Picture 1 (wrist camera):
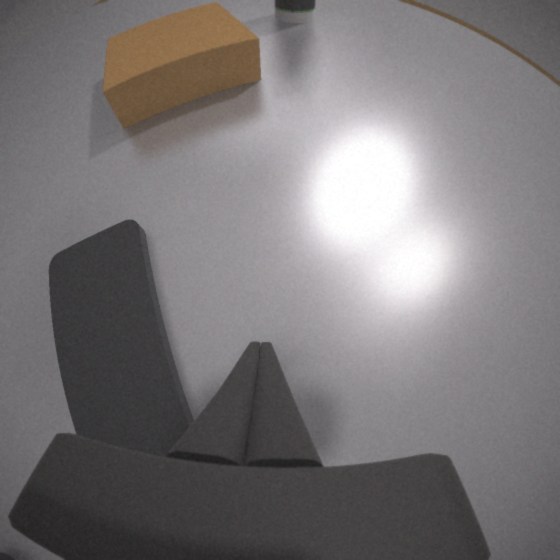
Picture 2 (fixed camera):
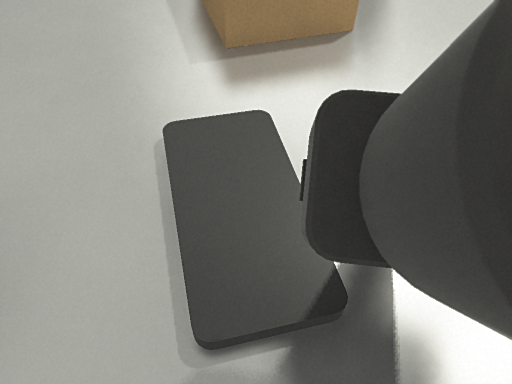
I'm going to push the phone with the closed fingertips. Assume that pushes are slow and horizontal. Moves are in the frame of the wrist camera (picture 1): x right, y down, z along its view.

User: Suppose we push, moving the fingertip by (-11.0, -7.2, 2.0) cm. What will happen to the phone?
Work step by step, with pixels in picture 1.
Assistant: The push goes from (260, 346) to (96, 217).
In picture 1, it goes mostly left.
The center of mass is at (109, 360).
The push's line passes above the center of mass.
Pushing left, above the center of mass, turns it counterclockwise.
Answer: It slides, and turns counterclockwise by about 20° (seen from above).
